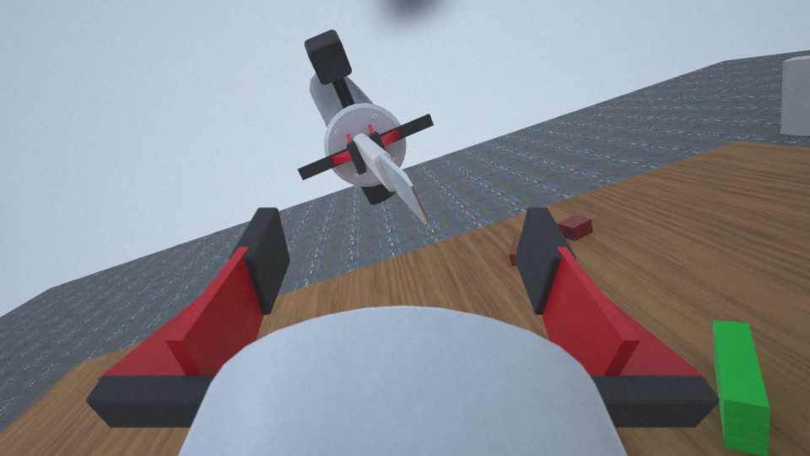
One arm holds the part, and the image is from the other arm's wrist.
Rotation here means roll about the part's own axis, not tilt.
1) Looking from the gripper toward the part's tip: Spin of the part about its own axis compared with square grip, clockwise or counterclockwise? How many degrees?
Clockwise, 3.6°

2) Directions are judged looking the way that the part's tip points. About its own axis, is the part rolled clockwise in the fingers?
Yes

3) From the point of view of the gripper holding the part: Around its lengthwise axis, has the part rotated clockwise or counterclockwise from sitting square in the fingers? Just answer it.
Clockwise
